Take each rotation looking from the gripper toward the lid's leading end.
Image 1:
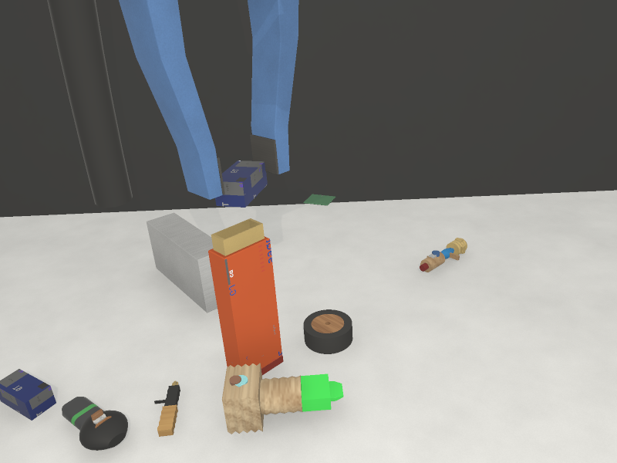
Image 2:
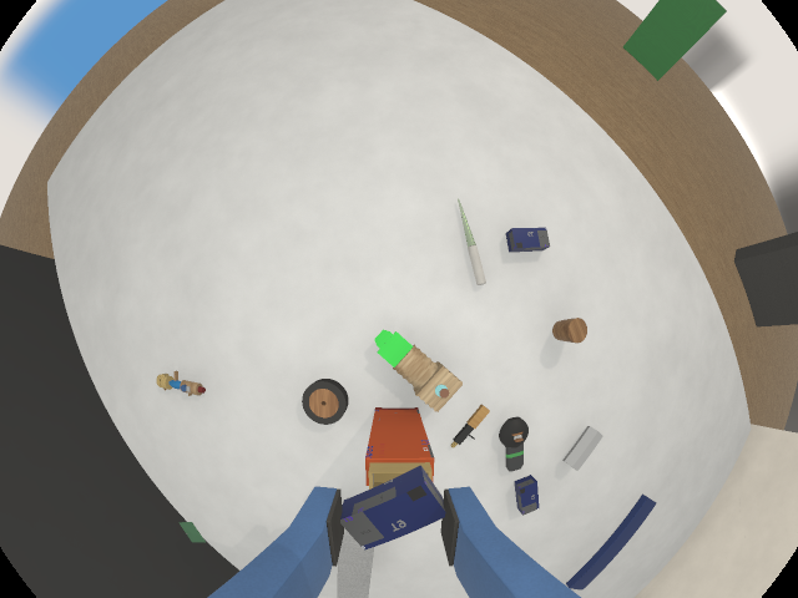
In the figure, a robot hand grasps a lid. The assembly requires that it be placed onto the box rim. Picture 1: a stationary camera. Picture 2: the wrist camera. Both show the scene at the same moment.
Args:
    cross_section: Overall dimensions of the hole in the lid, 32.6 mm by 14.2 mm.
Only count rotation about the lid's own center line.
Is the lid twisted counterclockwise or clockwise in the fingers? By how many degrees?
30 deg counterclockwise
